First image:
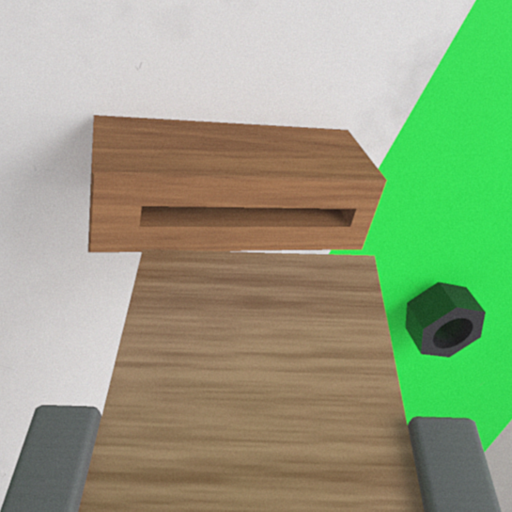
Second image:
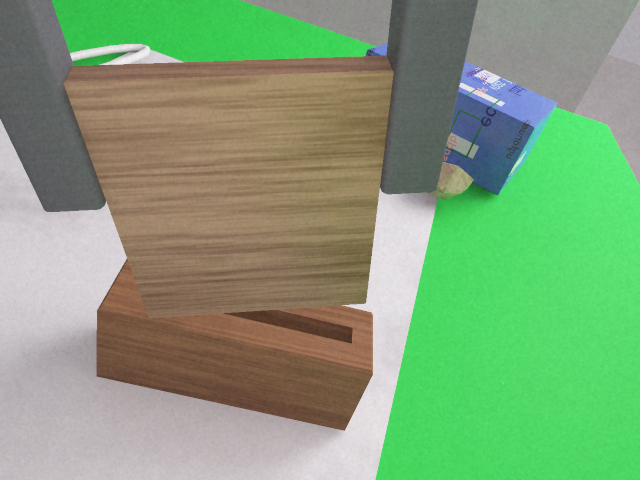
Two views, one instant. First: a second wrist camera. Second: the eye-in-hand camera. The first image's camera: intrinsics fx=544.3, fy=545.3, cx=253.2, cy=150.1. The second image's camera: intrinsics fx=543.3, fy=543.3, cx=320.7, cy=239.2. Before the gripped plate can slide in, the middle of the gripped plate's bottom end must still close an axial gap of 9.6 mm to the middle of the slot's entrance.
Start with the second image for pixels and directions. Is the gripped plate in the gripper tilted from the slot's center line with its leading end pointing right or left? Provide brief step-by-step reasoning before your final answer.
Leading end at [258, 302]
50 mm back along its center line: [241, 145]
If it were straight, that would be at [303, 134]
The difference has a component of 55.6 px left
At about 5.02 px/mm, that's 55.6 / 5.02 = 11.1 mm
Its back end leans asin(11.1 / 50) = 13° that way, so its leading end points right
Answer: Right

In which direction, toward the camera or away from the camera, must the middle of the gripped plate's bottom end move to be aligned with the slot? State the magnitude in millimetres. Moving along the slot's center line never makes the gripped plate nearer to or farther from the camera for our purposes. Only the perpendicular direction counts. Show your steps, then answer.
The second image: leading end at [258, 302], slot at [256, 312]
The first image: leading end at [257, 259], slot at [253, 217]
Let g be the gap along the axis, d the offset away from the second image's camera, and s the offset to the right in the second image
s ≈ 0.1 mm
In the second image it looks 2.8 mm out along the axis: 0.7 g + 0.72 d = 2.8
In the first image it looks 10.0 mm out along the axis: 0.65 g - 0.68 d + 0.35 s = 10.0
Solving: g = 9.6 mm, d = -5.5 mm
Answer: 5.5 mm away

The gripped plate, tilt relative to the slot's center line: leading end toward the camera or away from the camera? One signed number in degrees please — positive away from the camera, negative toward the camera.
10

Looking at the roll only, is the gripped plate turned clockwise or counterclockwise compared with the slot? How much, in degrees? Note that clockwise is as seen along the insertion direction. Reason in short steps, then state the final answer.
Across its leading end, its midline runs from [150, 309] to [364, 295]
Matched to the slot, that would run from [154, 293] to [365, 311]
So it's rolled about 11° counterclockwise
Answer: 11 degrees counterclockwise
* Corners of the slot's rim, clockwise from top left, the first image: [141, 206], [356, 208], [350, 226], [139, 226]
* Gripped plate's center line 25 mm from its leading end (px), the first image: [255, 353]
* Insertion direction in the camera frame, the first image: [-0.23, -0.51, 0.83]
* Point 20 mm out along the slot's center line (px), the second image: [269, 259]
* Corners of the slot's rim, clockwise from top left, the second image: [159, 282], [352, 327], [351, 343], [152, 296]
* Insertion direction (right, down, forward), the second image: [-0.25, 0.76, 0.59]
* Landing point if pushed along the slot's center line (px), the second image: [252, 327]
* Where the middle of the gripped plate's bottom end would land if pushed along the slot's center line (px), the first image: [249, 234]
